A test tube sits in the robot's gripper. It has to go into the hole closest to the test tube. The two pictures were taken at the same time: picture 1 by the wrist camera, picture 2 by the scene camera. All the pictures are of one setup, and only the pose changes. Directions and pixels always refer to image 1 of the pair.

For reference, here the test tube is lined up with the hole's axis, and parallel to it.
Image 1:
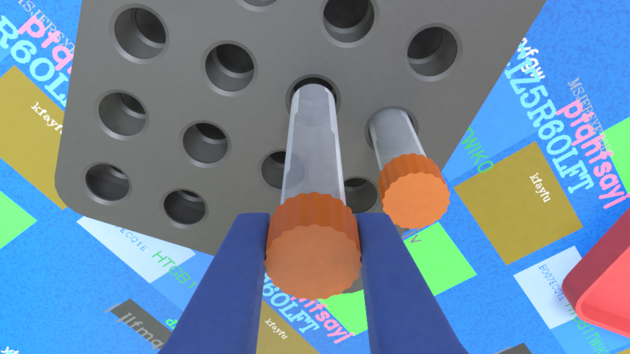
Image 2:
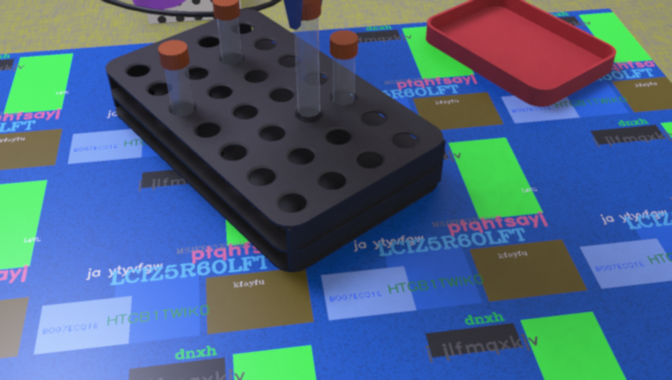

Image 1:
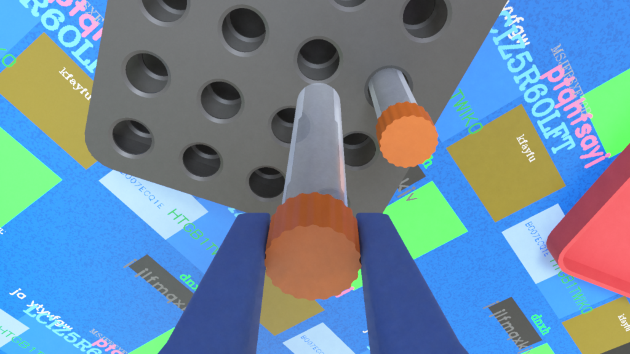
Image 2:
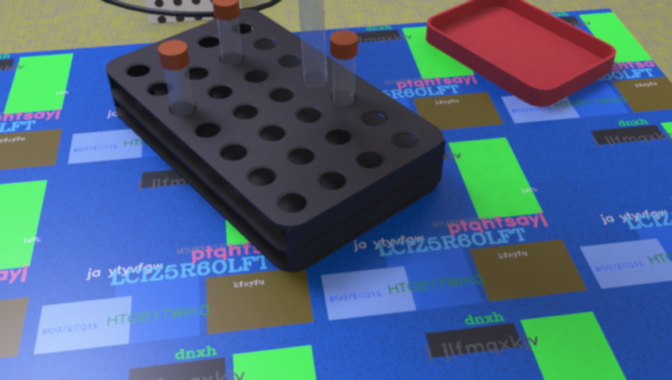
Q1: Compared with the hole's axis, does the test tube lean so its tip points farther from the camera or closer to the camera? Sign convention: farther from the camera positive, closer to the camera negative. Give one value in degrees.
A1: 1
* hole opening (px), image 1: (318, 61)
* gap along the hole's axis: 26.5 mm

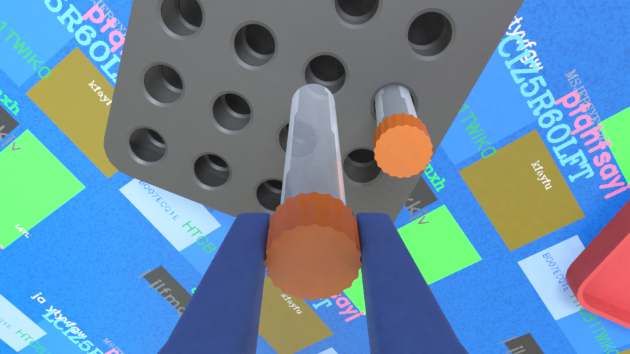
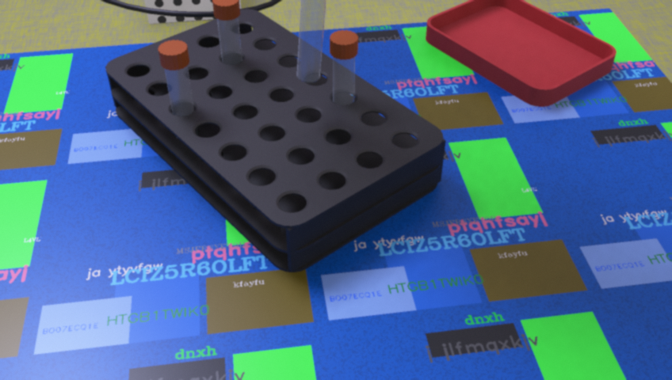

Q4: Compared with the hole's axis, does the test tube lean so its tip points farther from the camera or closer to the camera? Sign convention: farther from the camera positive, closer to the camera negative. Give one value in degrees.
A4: -2
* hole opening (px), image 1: (325, 76)
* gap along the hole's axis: 29.3 mm

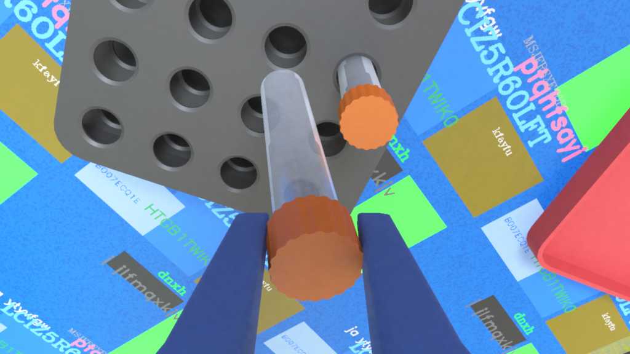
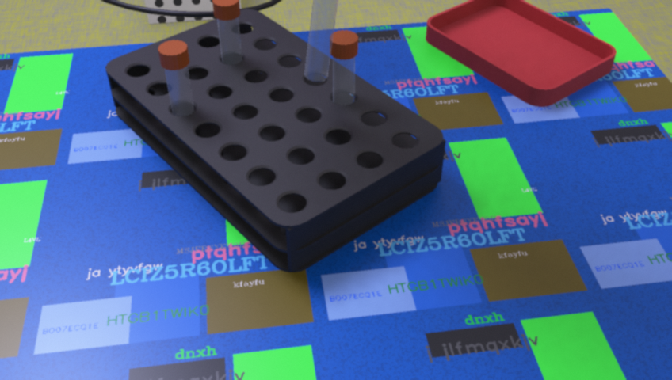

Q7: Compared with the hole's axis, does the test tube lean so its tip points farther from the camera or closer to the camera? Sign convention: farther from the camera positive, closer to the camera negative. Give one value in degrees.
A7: -3
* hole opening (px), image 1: (285, 48)
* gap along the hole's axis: 29.6 mm

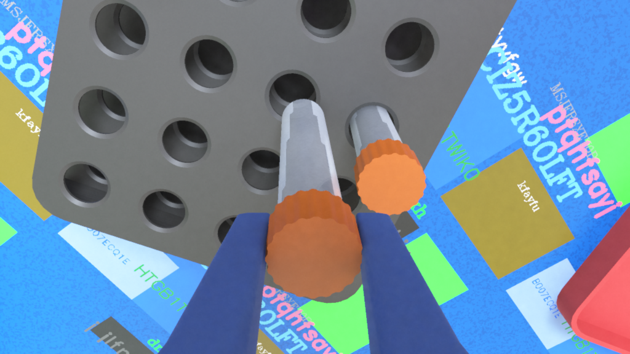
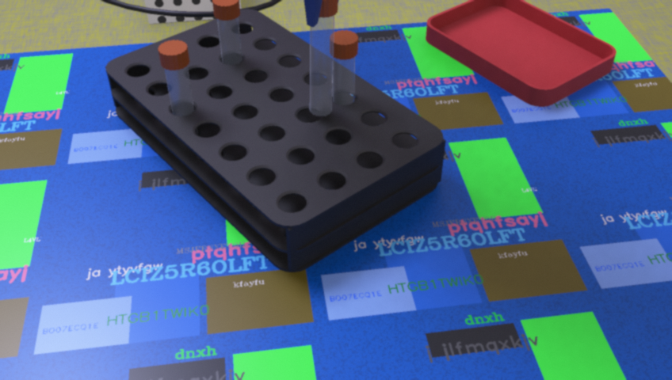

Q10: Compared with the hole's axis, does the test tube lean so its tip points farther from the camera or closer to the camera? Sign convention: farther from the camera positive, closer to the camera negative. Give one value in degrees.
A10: 0
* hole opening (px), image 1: (292, 97)
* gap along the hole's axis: 2.4 mm
